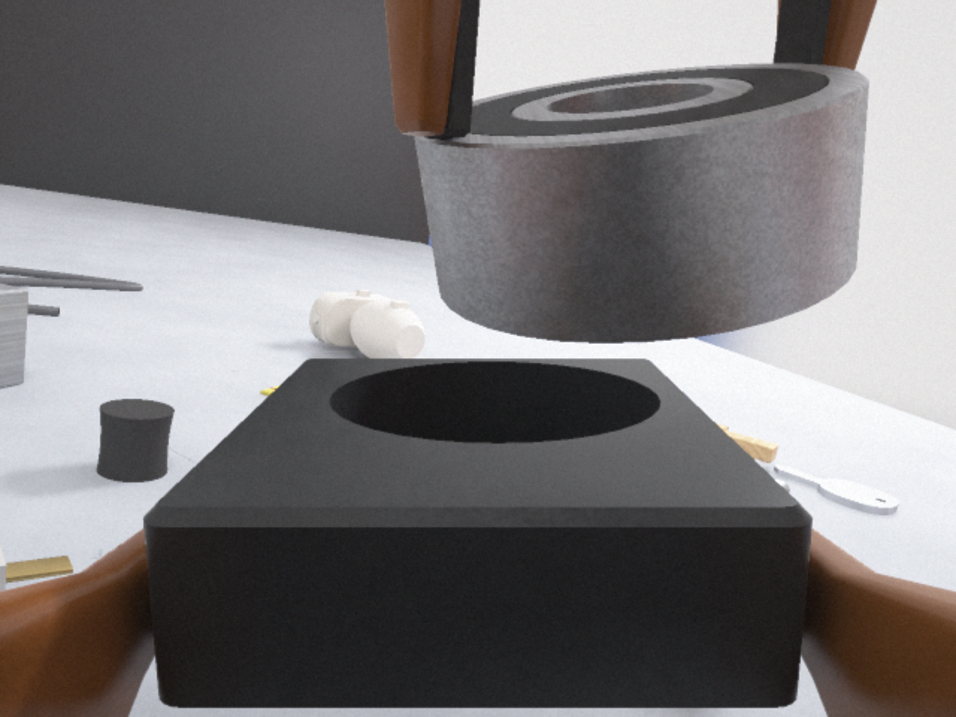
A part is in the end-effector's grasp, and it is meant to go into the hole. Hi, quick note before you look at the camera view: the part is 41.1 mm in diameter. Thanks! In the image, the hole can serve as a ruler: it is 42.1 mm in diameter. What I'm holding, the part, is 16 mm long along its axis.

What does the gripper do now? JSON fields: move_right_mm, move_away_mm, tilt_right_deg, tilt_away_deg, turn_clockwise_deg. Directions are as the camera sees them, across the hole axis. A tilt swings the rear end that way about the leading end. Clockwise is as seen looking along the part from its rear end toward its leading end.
{"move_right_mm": -15.9, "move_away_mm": 16.6, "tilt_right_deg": 6, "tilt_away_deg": 14, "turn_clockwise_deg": 0}

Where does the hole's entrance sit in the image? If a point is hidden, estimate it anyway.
[494, 394]

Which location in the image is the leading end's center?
[636, 260]

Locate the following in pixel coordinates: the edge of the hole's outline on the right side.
[659, 398]

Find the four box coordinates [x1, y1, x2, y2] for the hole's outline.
[329, 361, 659, 442]

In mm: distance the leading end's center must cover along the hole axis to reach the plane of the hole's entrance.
18.6 mm

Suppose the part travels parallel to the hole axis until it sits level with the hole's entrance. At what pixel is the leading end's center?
[629, 435]

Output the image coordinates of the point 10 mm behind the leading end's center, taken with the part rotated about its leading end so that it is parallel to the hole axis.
[640, 160]

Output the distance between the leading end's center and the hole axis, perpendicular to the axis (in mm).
23.0
